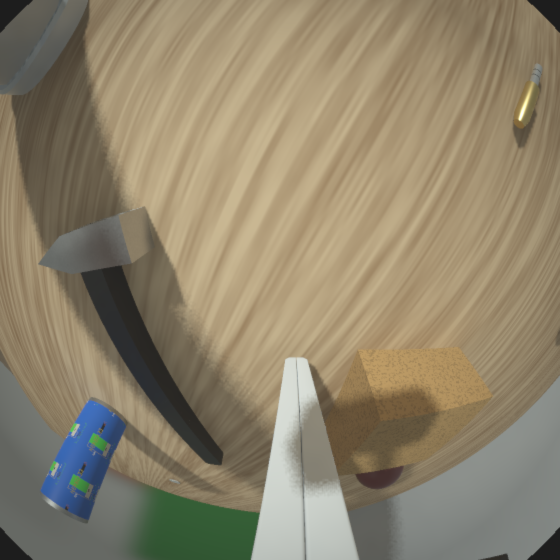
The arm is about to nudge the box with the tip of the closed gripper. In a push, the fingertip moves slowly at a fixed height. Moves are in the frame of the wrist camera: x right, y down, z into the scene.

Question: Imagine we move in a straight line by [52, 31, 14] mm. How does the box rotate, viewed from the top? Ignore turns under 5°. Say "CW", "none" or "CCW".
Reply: none
